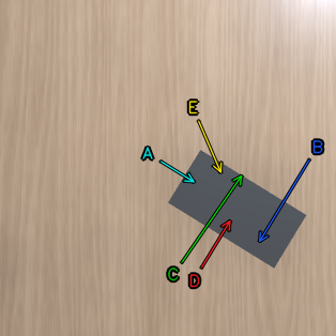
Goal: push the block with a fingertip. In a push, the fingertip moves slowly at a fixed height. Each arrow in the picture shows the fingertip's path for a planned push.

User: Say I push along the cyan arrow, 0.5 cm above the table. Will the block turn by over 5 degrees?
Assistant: No.
